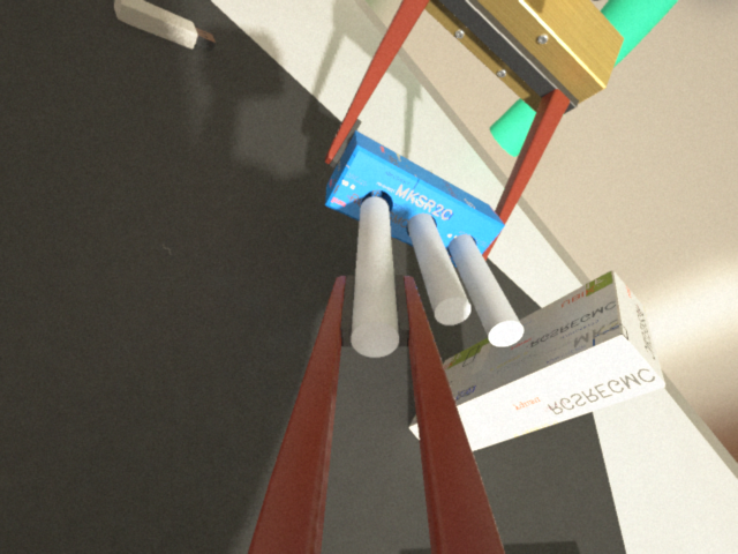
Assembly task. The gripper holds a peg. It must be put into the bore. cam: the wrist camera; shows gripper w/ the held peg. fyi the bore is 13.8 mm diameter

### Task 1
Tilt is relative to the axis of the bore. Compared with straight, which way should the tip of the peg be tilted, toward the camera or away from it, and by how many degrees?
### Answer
Toward the camera, 2.8°
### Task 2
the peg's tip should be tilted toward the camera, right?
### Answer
yes
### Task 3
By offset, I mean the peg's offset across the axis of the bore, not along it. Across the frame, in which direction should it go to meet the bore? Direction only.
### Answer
right
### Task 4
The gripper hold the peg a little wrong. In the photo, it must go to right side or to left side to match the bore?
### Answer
Right side
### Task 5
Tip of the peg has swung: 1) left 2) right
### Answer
2
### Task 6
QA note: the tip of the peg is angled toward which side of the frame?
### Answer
Right
